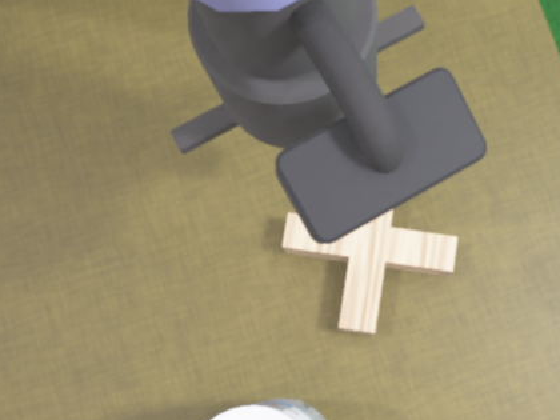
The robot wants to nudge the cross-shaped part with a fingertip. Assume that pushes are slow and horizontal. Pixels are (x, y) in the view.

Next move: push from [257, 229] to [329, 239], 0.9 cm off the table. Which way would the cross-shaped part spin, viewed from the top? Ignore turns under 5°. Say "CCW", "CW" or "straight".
straight
